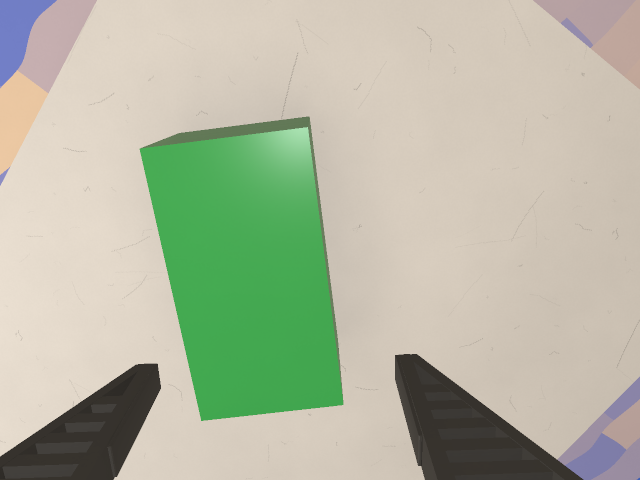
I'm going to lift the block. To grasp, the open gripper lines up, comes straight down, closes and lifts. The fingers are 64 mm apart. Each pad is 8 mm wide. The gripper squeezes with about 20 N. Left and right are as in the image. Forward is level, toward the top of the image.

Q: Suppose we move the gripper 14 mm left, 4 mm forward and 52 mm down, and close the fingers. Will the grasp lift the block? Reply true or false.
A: true
